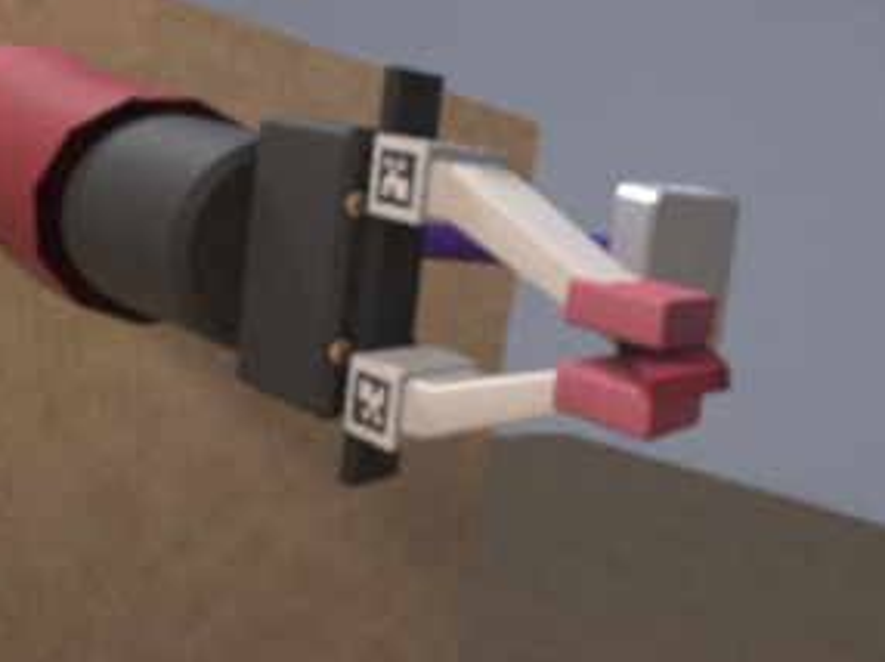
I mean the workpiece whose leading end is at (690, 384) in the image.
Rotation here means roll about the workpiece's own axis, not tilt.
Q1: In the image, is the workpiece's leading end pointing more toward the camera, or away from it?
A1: Toward
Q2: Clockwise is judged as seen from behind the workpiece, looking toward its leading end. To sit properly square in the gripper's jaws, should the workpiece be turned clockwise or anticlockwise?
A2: Anticlockwise
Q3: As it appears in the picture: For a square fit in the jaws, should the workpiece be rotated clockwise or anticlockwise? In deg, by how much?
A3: Clockwise, 15 degrees
